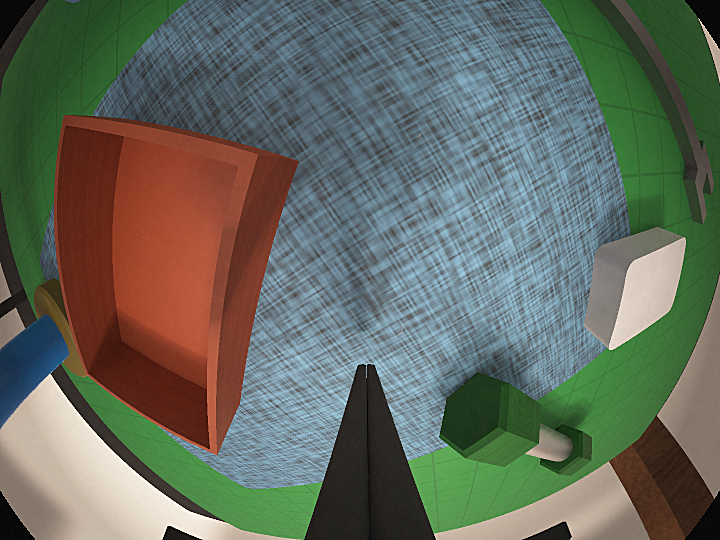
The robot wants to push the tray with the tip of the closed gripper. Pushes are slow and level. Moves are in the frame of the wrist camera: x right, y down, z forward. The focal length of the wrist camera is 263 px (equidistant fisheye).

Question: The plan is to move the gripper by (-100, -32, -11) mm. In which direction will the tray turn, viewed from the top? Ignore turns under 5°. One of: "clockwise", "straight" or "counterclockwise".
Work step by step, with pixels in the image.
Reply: The push goes from (366, 369) to (149, 292).
In the image, it goes mostly left.
The center of mass is at (153, 290).
The push's line passes through the center of mass.
Pushing left, through the center of mass, slides it with almost no turn.
Answer: straight
